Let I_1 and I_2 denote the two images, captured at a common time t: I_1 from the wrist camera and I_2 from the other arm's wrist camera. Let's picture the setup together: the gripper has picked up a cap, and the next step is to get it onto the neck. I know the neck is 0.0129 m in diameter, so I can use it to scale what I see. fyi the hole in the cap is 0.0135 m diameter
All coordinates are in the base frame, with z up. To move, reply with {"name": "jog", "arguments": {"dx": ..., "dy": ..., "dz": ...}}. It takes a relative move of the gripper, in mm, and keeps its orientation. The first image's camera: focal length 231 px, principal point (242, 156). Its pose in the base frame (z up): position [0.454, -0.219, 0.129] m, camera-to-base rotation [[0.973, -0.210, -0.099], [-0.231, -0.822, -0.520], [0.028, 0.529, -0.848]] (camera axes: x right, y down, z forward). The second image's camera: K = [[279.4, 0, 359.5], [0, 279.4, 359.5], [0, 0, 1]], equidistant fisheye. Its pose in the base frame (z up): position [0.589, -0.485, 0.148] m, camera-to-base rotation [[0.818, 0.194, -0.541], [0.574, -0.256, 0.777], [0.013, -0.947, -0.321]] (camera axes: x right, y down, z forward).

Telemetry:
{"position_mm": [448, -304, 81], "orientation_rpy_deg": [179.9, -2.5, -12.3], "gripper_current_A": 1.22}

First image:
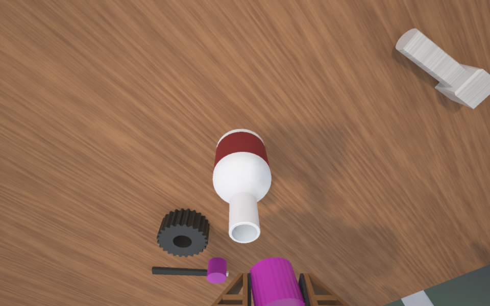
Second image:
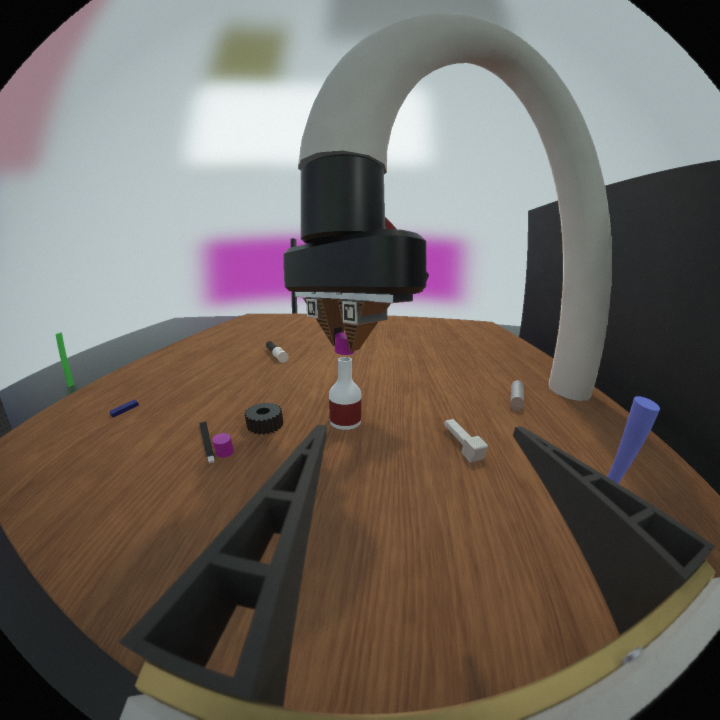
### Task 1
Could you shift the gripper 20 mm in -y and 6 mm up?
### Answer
{"name": "jog", "arguments": {"dx": 0, "dy": -20, "dz": 6}}
